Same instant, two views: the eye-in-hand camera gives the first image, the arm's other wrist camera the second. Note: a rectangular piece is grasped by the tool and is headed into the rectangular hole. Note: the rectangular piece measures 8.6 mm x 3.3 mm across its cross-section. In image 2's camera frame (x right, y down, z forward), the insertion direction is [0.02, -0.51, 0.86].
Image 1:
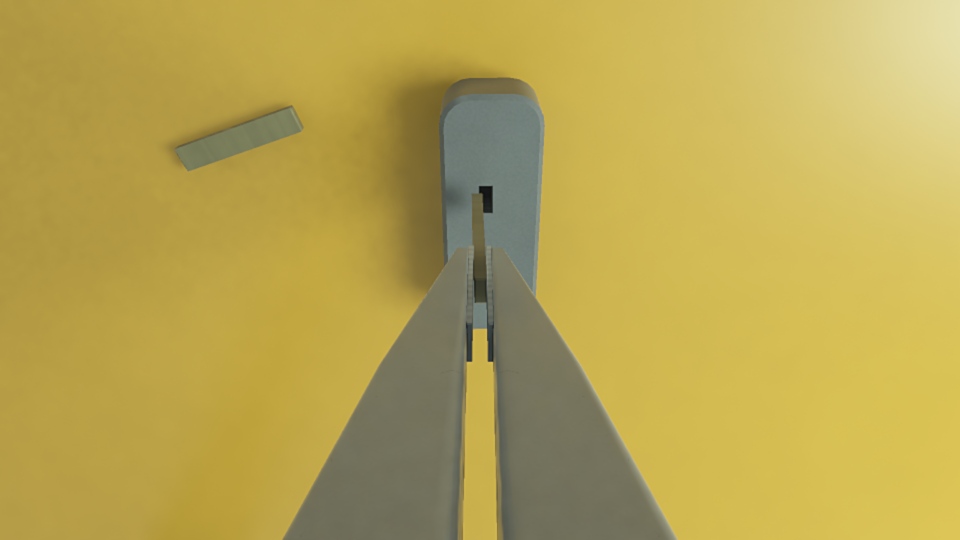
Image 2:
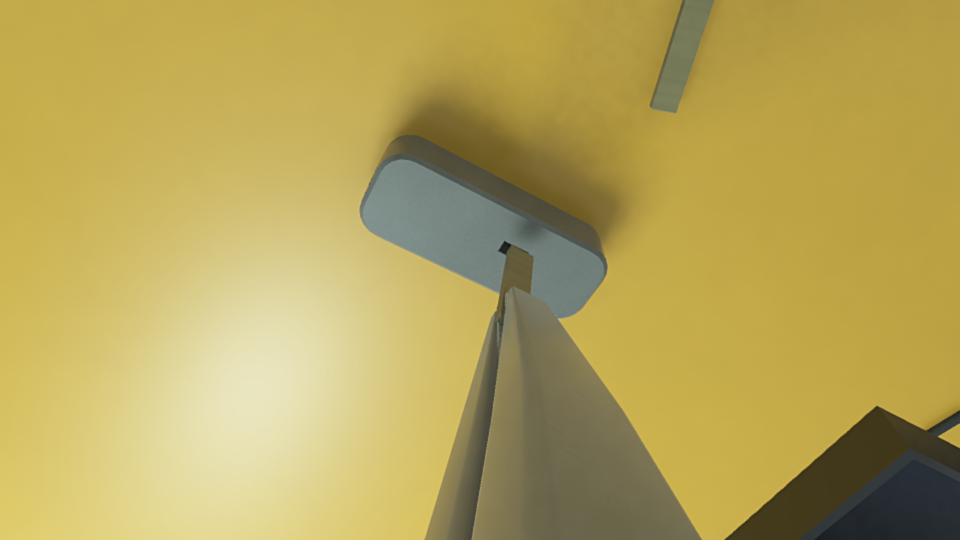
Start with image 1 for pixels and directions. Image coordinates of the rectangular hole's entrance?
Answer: [485, 199]
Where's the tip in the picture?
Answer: [476, 204]
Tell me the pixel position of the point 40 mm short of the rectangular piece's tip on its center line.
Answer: [480, 281]
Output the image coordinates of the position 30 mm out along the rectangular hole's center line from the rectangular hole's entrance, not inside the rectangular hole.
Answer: [488, 244]
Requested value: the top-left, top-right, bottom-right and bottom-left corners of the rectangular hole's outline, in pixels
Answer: [478, 186], [492, 185], [492, 213], [478, 213]
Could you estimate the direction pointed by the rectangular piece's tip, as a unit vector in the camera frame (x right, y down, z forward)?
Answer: [-0.03, -0.61, 0.79]
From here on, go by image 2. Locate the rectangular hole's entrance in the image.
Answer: [513, 252]
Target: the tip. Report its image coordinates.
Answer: [520, 253]
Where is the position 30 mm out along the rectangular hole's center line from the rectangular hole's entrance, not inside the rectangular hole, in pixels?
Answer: [516, 299]
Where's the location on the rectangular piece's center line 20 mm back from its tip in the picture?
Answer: [516, 282]
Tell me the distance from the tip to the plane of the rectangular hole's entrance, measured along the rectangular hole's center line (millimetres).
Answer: 5 mm
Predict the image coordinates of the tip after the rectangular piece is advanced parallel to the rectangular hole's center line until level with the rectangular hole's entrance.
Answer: [519, 246]
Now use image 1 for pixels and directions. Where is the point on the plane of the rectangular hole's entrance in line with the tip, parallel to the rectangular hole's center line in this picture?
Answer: [476, 197]
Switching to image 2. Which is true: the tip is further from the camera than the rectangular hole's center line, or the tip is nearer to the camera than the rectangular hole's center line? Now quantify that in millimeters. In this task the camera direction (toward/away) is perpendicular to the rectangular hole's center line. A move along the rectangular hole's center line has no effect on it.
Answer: nearer, 2 mm
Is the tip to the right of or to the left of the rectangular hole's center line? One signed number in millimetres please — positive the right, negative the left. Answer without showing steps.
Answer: +2
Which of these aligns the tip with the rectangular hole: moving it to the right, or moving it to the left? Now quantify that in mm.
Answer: left, 2 mm
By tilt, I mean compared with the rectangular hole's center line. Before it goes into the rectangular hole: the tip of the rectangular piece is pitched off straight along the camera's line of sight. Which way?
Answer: Away from the lens
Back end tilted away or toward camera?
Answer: toward
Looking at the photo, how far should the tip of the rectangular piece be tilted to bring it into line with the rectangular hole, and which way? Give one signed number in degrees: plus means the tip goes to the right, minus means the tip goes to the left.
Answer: -5°
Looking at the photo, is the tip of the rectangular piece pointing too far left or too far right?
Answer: It's pointing too far right.
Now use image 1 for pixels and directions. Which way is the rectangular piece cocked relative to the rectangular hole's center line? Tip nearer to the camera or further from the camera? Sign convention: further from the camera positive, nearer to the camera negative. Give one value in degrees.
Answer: -6
